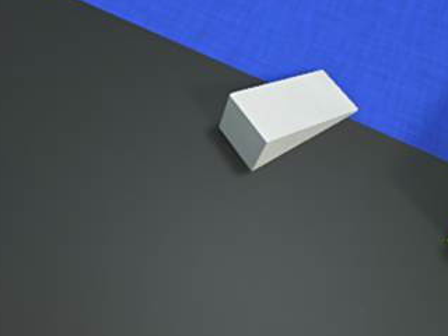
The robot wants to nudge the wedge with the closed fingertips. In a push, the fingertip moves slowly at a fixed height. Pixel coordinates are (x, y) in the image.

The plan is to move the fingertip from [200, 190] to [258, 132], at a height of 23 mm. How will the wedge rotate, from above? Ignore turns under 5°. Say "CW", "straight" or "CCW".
straight
